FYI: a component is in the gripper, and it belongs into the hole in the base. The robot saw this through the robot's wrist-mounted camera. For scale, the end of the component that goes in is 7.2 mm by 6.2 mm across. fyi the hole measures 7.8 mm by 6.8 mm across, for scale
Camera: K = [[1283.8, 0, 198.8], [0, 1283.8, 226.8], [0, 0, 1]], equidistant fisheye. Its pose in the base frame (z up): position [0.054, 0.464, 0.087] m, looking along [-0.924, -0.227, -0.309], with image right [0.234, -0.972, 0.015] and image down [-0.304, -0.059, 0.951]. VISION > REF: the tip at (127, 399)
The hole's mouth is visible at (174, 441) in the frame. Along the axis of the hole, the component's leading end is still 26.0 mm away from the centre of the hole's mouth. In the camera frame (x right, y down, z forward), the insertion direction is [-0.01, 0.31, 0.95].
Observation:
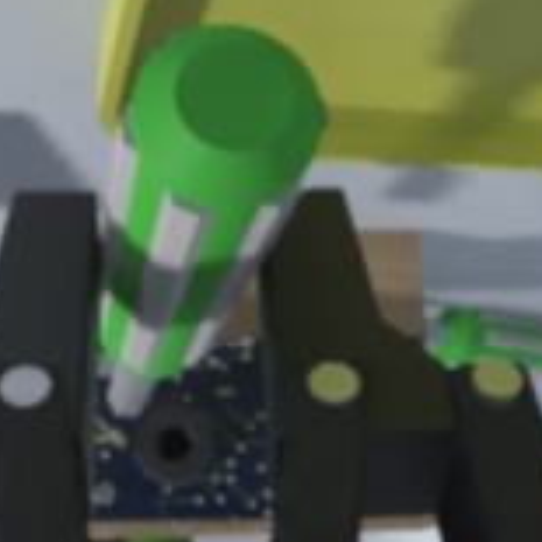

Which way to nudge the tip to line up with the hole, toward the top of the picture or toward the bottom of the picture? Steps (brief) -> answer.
Tip at (127, 399), hole at (174, 441)
Gap along the axis ≈ 26.0 mm
Pushed straight in, it lands at (133, 422)
Its miss has a component of 19.3 px toward the top of the picture
Scale that way ≈ 4.96 px/mm
Offset = 19.3 / 4.96 = 3.9 mm
So: Down

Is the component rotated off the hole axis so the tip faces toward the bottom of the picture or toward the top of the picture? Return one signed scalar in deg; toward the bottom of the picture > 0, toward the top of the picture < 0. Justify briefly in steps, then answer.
Tip at (127, 399)
50 mm back along its center line: (148, 339)
If it were straight, that would be at (110, 335)
The difference has a component of 2.8 px toward the bottom of the picture
At about 6.88 px/mm, that's 2.8 / 6.88 = 0.4 mm
Its tail end leans asin(0.4 / 50) = 0° that way
So: 0

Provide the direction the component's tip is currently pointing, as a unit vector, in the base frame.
[-0.99, -0.12, -0.01]

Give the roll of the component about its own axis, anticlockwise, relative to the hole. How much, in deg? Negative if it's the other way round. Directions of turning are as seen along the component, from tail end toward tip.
0

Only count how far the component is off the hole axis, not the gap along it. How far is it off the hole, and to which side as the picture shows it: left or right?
8.1 mm to the left

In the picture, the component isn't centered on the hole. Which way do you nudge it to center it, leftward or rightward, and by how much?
Rightward, 8.1 mm

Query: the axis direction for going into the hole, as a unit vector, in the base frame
[-0.97, -0.23, 0.00]

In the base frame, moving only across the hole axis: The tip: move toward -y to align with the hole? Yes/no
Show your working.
Move to the right ≈ 8.1 mm, along [0.23, -0.97, 0.01]
Move toward the bottom of the picture ≈ 3.9 mm, along [0.00, 0.01, 1.00]
y: 8.1 × -0.97 + 3.9 × 0.01 = -7.8 mm
So: Yes

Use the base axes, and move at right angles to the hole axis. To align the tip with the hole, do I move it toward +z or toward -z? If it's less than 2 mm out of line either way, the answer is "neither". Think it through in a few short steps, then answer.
Move to the right ≈ 8.1 mm, along [0.23, -0.97, 0.01]
Move toward the bottom of the picture ≈ 3.9 mm, along [0.00, 0.01, 1.00]
z: 8.1 × 0.01 + 3.9 × 1.0 = 4.0 mm
So: +z
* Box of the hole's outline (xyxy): [155, 425, 192, 458]
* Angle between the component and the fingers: 62 deg
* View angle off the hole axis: 8 deg
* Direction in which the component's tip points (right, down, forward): [-0.11, 0.30, 0.95]
